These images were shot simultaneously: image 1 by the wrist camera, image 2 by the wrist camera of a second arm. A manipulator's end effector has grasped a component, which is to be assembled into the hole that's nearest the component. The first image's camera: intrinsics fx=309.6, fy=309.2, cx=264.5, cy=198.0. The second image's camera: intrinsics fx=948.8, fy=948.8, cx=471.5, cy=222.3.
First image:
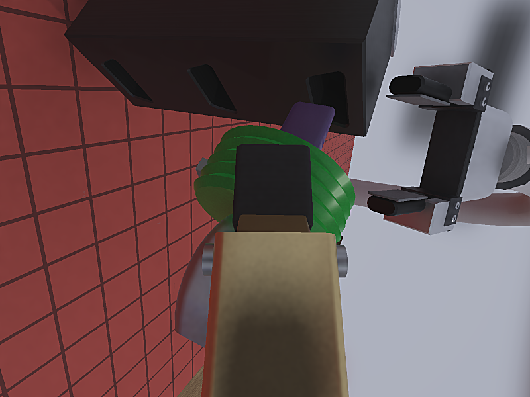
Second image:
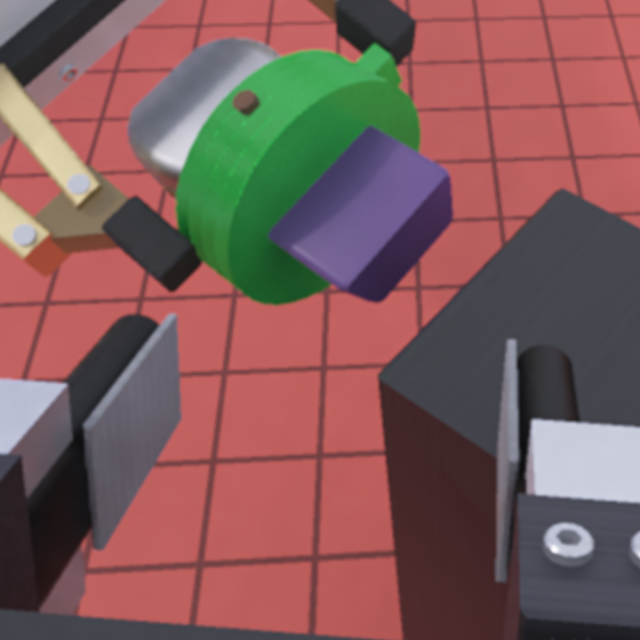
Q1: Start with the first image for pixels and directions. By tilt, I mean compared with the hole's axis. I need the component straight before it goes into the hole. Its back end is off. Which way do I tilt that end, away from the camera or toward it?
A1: Away from the camera.

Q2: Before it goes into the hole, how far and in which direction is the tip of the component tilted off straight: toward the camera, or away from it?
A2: 3.8° away from the camera

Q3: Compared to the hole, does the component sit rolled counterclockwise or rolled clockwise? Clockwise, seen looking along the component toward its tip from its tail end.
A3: Clockwise

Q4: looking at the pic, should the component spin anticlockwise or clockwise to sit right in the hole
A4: anticlockwise

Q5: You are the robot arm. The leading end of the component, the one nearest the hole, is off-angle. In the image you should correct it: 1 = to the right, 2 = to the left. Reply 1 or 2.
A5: 2

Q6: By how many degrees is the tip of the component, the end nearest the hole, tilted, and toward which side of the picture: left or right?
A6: 5.4° to the right

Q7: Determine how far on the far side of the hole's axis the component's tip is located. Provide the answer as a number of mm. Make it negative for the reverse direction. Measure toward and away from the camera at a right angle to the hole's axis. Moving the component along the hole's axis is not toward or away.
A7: -11.1
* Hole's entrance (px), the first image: (328, 101)
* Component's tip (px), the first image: (309, 128)
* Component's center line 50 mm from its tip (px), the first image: (251, 242)
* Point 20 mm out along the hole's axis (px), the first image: (314, 139)
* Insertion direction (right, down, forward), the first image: [0.34, -0.89, 0.29]
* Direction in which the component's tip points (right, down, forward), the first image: [0.43, -0.84, 0.34]
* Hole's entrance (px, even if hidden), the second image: (460, 336)
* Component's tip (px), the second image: (408, 246)
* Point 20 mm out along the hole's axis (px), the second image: (382, 287)
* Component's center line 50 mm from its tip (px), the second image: (258, 147)
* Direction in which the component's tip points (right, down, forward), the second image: [0.74, 0.45, -0.49]
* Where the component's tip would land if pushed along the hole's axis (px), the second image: (495, 297)
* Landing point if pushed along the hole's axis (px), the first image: (325, 82)
